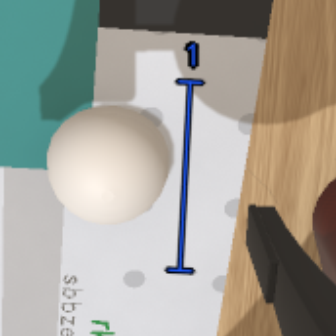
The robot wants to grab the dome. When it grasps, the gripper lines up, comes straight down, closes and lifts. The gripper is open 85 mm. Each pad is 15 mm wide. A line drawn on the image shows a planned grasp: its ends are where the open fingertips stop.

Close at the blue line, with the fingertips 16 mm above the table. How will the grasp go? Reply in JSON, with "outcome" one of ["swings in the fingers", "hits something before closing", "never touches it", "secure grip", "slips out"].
{"outcome": "never touches it"}
